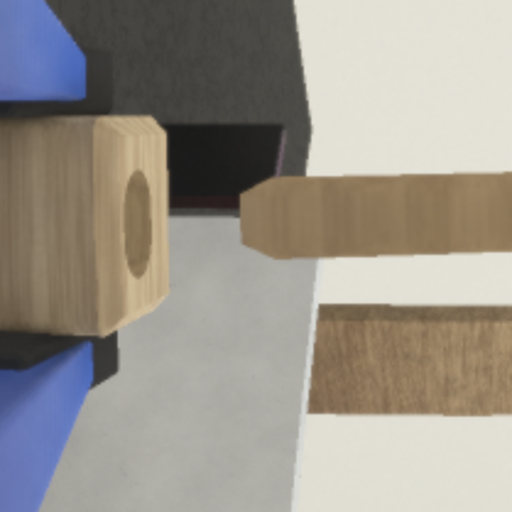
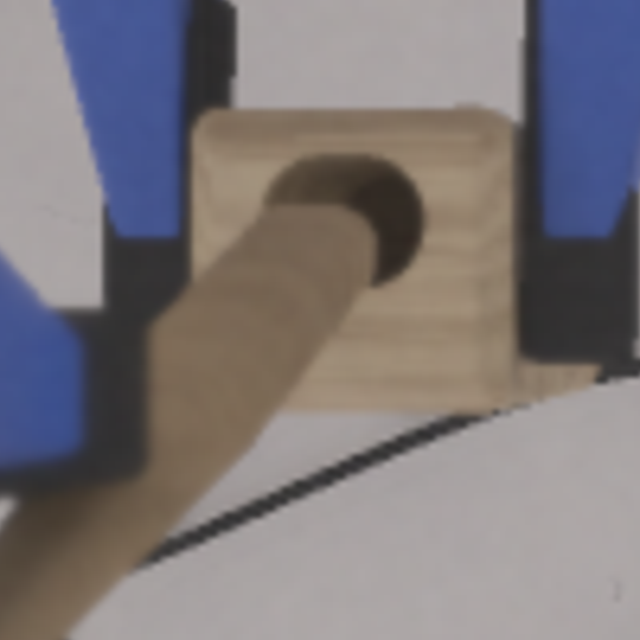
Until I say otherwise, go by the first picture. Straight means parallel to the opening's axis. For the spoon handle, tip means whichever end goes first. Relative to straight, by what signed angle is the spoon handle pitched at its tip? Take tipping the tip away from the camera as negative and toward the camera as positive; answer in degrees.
+12°

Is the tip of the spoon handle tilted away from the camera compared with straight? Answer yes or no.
no

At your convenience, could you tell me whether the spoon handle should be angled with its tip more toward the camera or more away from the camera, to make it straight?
Away

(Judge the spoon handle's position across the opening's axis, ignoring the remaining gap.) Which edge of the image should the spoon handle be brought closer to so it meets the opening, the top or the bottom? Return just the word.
bottom

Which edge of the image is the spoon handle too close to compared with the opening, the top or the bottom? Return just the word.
top

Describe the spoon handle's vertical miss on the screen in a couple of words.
Too far up

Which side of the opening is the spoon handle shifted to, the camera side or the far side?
The far side, 1.9 mm.

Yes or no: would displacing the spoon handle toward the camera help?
Yes

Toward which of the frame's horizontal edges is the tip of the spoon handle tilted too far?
Toward the bottom edge

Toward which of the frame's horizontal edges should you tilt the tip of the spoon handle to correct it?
Toward the top edge
